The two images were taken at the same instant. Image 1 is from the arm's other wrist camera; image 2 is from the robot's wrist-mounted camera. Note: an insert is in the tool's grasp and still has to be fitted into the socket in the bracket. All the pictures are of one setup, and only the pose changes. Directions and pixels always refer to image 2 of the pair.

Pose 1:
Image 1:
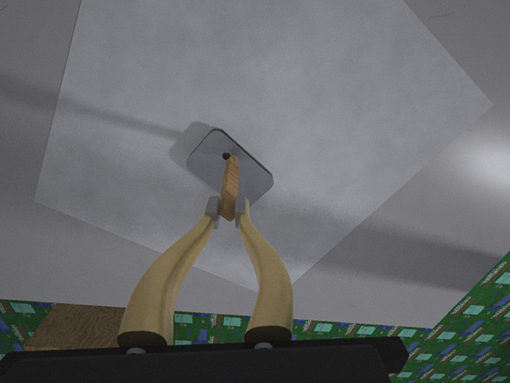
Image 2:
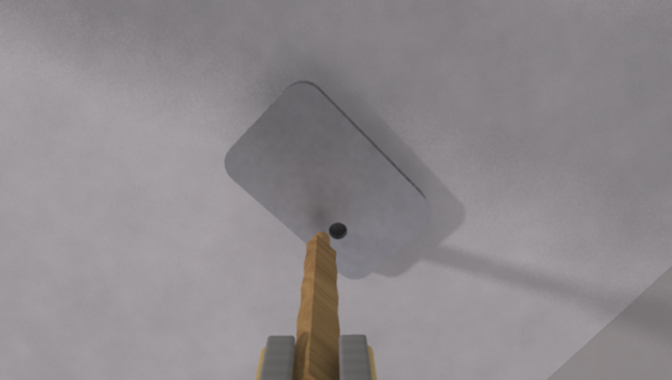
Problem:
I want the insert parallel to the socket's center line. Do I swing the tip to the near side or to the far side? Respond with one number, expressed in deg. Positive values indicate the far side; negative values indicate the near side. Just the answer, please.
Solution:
-2
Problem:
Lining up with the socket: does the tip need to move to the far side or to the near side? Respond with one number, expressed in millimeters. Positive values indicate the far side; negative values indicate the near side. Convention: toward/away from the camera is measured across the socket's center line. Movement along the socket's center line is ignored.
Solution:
-0.3
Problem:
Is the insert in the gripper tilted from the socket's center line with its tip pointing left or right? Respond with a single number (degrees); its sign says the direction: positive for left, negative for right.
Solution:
0
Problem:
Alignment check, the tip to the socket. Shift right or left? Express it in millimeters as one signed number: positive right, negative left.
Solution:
+6.6

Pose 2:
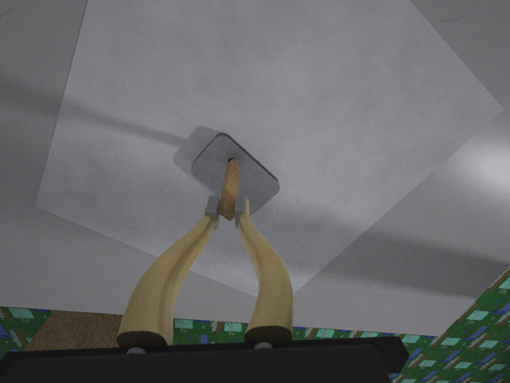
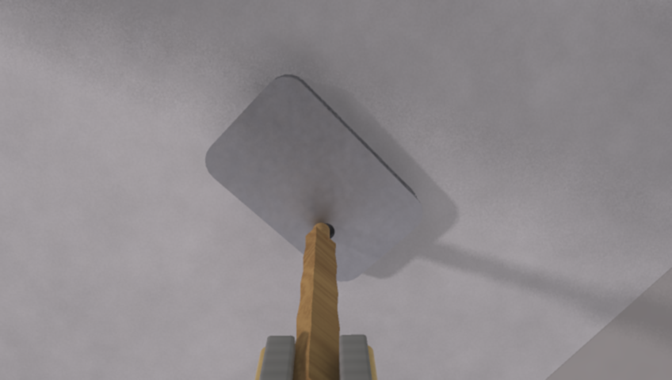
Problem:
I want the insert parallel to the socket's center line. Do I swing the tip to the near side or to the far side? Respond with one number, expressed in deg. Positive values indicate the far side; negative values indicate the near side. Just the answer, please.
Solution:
0
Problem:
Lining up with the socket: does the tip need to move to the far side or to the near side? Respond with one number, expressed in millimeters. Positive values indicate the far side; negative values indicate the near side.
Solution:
+0.7
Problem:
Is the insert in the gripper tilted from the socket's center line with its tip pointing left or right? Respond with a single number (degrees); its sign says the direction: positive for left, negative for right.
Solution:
0
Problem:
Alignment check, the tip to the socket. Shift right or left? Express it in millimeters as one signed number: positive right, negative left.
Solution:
+1.6

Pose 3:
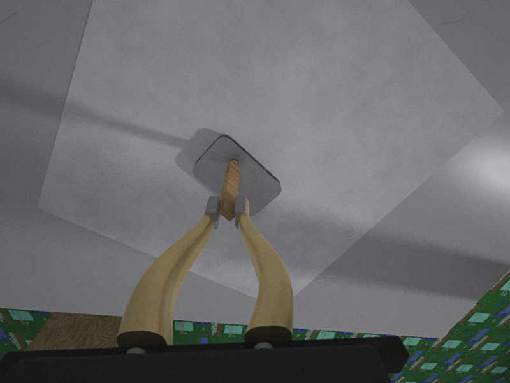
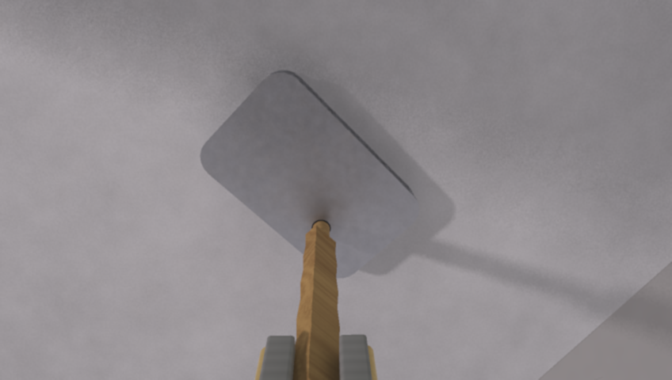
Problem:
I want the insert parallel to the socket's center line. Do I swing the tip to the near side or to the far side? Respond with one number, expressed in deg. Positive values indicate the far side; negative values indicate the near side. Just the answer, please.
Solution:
0
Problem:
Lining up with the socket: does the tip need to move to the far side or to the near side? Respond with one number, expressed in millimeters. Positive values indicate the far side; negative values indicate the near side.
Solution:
0.0
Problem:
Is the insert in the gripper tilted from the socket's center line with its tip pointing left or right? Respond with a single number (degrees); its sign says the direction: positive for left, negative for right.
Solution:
0
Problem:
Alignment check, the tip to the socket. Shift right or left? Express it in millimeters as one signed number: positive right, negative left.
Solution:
0.0

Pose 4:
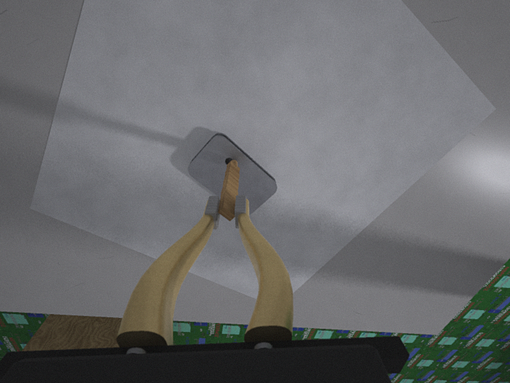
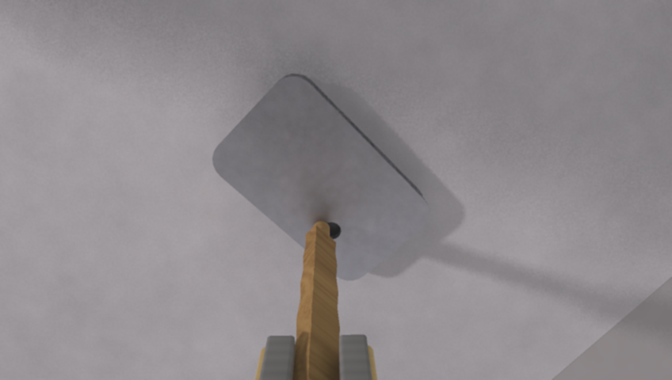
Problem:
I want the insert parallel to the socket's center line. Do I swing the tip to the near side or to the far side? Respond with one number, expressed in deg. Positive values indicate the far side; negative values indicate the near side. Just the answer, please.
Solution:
0
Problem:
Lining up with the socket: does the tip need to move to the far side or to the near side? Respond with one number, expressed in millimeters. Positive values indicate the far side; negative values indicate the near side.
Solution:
+1.2
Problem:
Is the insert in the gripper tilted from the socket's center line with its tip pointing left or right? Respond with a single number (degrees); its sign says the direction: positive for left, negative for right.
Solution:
+1
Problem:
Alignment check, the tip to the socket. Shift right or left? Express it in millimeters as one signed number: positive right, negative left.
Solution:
+4.1

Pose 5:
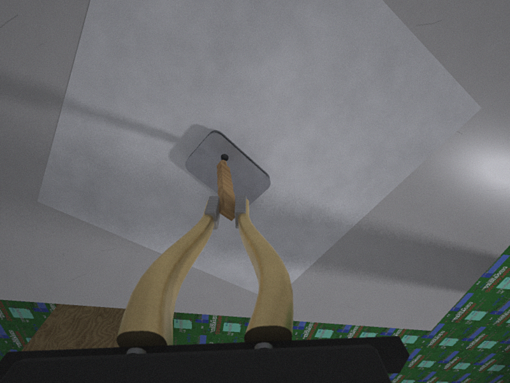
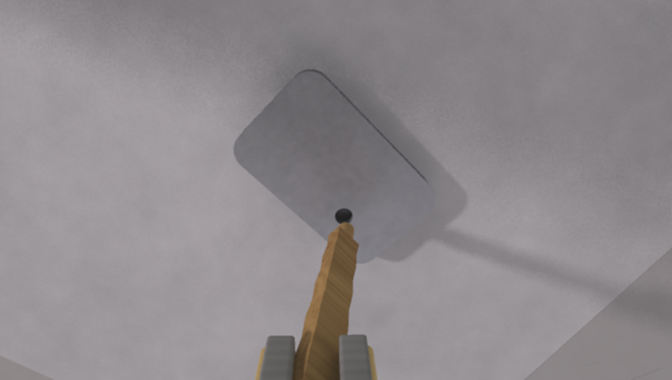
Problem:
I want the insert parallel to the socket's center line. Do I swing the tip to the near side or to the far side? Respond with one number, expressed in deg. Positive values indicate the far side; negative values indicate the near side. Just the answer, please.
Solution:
-1
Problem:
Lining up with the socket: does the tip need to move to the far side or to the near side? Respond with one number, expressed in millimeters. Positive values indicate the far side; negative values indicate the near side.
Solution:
+0.3
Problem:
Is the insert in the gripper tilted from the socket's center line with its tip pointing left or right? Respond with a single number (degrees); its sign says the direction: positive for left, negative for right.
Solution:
-8
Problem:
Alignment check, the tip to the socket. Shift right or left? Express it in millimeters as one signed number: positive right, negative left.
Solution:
-0.3
